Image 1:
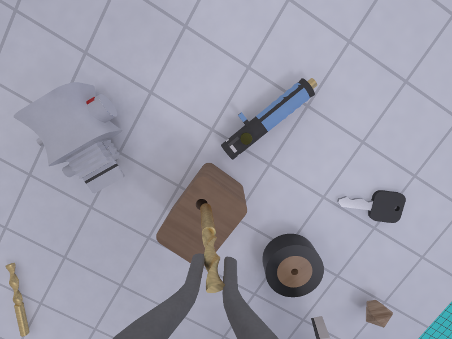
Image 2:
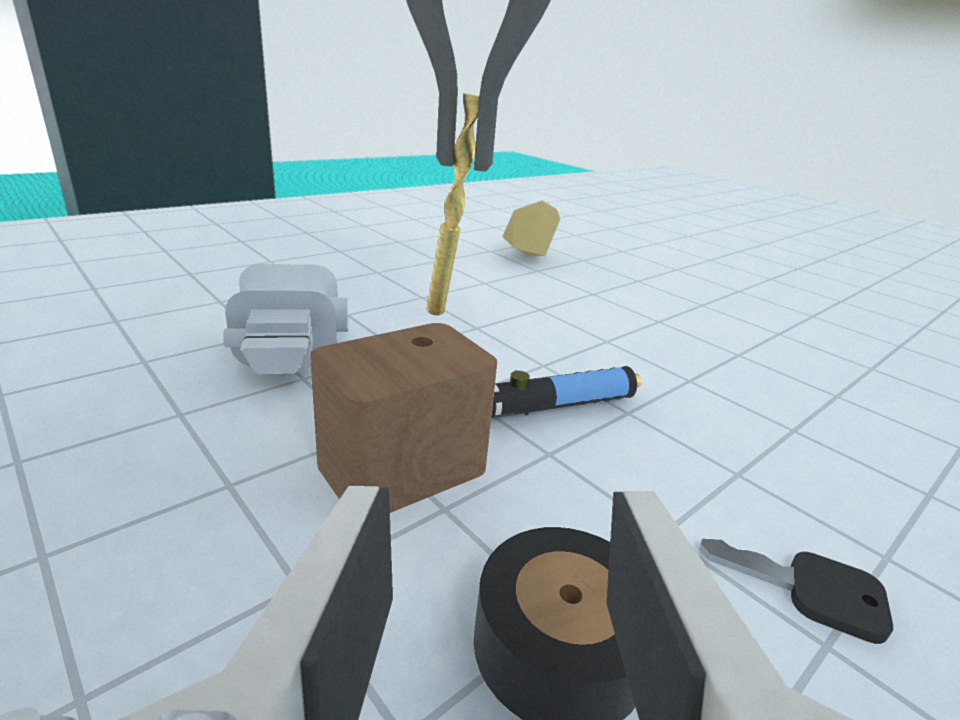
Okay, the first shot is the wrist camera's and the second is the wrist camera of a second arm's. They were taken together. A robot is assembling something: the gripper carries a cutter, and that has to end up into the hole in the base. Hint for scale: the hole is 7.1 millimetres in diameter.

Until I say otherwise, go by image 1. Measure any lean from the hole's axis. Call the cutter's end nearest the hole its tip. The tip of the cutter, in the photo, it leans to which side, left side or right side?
left

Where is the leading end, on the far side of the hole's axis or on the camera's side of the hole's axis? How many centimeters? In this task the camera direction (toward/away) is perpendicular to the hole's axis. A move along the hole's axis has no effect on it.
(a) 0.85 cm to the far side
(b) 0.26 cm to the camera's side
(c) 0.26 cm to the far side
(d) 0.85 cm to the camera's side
b

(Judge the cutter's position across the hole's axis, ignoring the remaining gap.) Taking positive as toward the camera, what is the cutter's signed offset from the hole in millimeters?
+2.6 mm
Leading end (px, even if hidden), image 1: [205, 208]
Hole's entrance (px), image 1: [201, 204]
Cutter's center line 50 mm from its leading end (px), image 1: [212, 261]
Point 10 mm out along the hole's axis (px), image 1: [199, 210]
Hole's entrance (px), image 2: [422, 341]
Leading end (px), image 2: [435, 311]
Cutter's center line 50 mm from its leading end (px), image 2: [464, 151]
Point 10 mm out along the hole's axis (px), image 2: [423, 313]
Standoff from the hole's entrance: 1.06 cm
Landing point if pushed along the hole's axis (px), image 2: [433, 341]
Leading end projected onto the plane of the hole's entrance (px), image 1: [207, 201]

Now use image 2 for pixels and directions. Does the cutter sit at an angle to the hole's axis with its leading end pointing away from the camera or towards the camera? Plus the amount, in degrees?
Away, 4.2°

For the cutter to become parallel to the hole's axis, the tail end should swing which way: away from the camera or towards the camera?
Away
